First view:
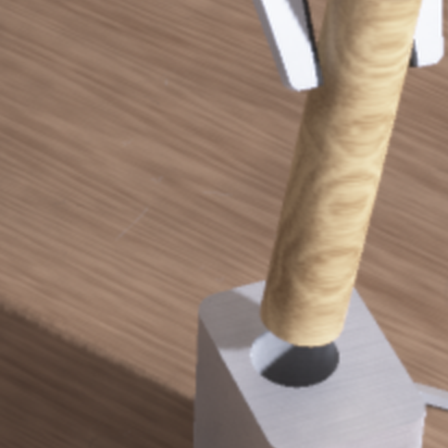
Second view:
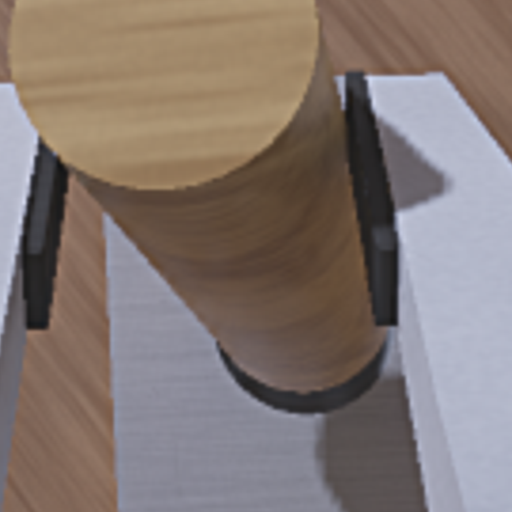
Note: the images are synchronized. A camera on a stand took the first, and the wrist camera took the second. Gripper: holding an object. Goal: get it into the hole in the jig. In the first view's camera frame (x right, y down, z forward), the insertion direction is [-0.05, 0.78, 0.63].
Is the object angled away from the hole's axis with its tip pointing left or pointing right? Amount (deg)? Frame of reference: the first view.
left, 7°

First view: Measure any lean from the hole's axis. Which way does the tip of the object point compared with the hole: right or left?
Left

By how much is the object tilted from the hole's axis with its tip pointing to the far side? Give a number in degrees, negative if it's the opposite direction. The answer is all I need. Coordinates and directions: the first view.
-3

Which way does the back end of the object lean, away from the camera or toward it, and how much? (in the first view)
Away from the camera, 3 degrees.
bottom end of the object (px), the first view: [301, 316]
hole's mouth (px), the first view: [294, 355]
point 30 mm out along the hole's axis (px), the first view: [300, 272]
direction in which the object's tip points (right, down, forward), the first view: [-0.17, 0.79, 0.59]
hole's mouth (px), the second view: [304, 323]
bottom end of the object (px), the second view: [301, 300]
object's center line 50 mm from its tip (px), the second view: [254, 213]
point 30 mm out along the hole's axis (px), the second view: [314, 281]
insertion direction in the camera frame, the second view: [0.08, 0.29, 0.95]
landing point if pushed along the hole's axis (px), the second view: [297, 319]
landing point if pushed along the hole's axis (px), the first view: [298, 356]
